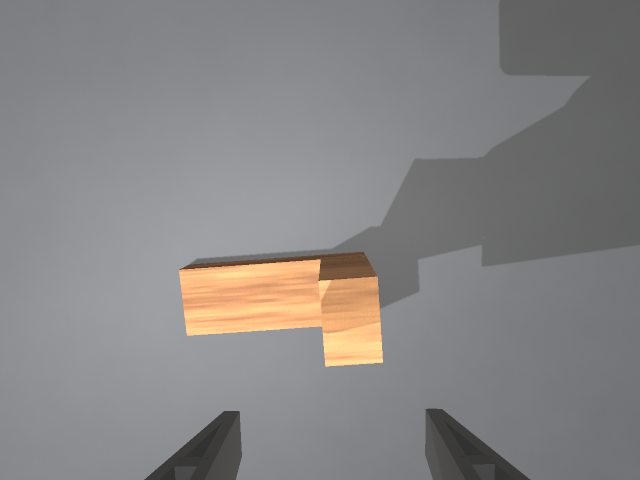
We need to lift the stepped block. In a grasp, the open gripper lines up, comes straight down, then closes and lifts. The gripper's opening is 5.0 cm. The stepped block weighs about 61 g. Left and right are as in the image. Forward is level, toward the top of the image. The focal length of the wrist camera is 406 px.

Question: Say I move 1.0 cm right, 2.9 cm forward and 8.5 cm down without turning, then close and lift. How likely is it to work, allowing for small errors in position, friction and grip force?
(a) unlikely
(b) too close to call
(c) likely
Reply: c

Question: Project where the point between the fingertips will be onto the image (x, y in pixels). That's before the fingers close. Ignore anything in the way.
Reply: (351, 268)

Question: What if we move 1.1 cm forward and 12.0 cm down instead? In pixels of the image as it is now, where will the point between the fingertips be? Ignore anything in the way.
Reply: (330, 287)

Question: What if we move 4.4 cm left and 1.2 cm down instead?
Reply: (185, 407)

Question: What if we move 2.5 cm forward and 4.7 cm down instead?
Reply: (331, 297)
